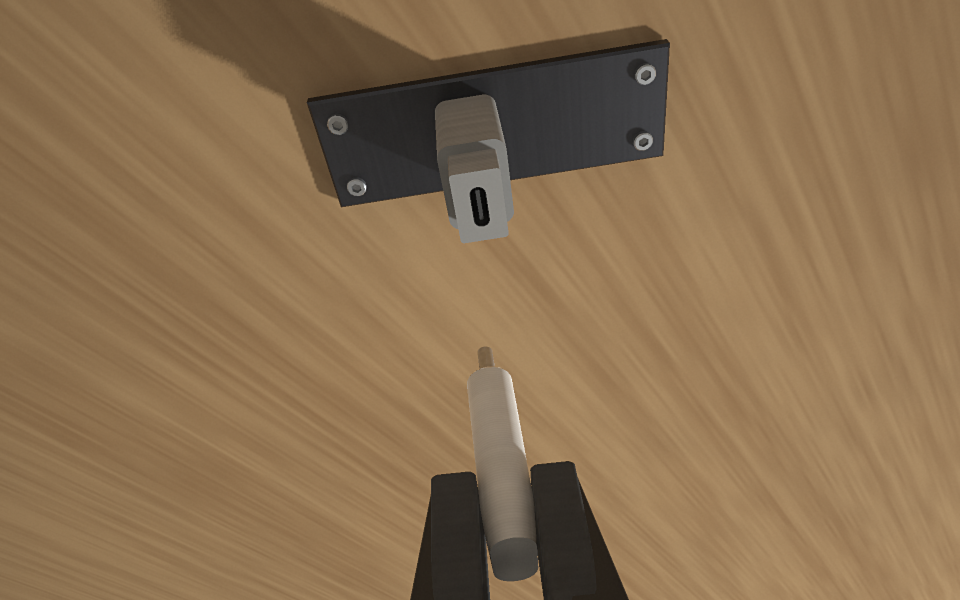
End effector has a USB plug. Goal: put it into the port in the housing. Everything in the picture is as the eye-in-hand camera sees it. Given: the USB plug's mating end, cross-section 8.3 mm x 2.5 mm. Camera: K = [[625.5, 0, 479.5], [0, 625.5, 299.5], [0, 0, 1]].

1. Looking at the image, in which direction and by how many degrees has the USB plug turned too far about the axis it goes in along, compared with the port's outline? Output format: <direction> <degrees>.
clockwise 3

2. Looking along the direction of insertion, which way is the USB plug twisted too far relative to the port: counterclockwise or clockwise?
clockwise

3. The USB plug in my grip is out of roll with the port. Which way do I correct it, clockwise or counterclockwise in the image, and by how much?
Counterclockwise, by 3°.

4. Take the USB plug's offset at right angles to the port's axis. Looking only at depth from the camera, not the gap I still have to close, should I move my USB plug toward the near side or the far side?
Toward the near side.

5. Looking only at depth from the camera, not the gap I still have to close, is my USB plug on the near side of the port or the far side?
It's on the far side.

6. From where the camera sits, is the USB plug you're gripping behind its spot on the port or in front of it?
Behind

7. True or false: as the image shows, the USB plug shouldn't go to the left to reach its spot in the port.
True
